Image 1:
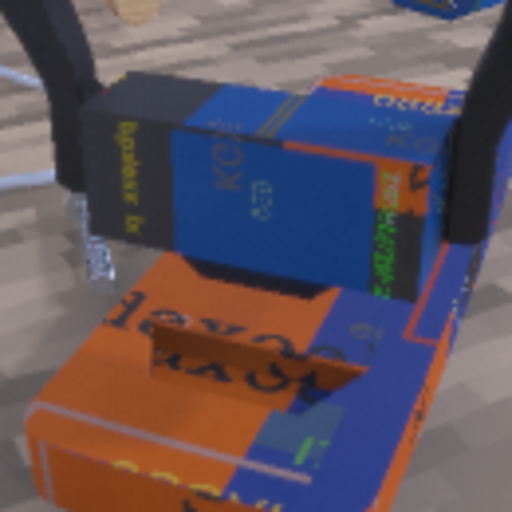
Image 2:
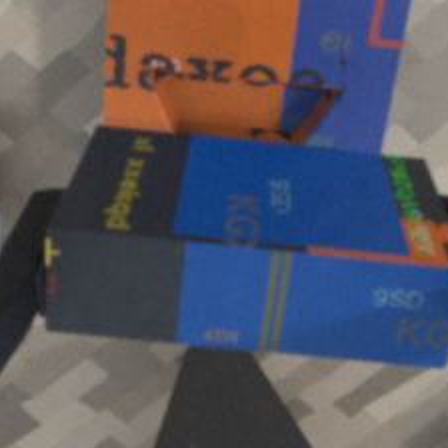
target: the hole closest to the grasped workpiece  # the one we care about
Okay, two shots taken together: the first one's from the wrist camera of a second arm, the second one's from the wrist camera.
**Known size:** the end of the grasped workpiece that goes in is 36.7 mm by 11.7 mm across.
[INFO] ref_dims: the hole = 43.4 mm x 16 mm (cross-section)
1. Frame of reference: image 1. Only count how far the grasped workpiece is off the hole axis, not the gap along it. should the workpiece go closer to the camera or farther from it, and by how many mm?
closer to the camera, 1.0 mm
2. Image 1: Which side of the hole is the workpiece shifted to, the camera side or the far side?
The far side, 1.0 mm.
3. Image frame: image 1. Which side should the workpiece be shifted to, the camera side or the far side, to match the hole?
The camera side, 1.0 mm.
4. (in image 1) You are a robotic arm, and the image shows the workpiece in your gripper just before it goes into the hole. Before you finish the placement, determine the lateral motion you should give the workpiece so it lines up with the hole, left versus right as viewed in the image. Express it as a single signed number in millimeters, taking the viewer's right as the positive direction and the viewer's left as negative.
-4.3 mm
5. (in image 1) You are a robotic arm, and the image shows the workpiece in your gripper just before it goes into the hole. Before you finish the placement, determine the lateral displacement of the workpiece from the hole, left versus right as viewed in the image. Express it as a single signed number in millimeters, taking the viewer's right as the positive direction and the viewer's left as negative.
+4.3 mm
